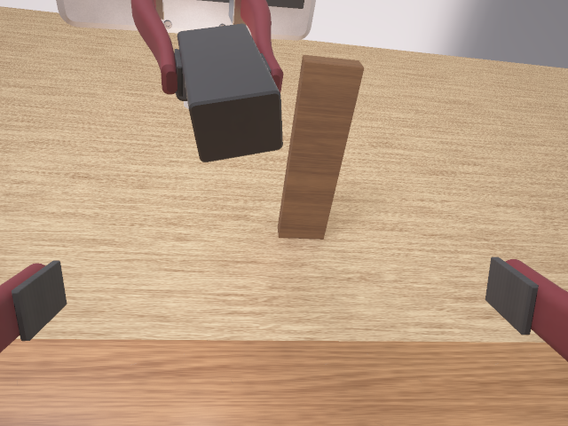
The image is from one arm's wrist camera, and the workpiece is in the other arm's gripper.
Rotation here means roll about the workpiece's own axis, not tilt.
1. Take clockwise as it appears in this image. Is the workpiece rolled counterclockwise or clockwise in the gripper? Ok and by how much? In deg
11° counterclockwise
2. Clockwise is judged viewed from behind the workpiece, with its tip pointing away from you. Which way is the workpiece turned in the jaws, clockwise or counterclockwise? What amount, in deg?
11° clockwise
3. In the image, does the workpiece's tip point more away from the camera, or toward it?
toward
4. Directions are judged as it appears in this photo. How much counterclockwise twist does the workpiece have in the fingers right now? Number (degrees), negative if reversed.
11
